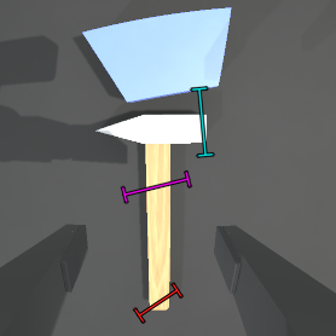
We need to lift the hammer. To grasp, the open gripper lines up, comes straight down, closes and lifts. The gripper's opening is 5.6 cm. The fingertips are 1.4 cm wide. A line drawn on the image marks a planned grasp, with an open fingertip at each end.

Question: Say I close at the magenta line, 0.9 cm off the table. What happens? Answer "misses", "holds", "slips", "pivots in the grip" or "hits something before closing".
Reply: holds
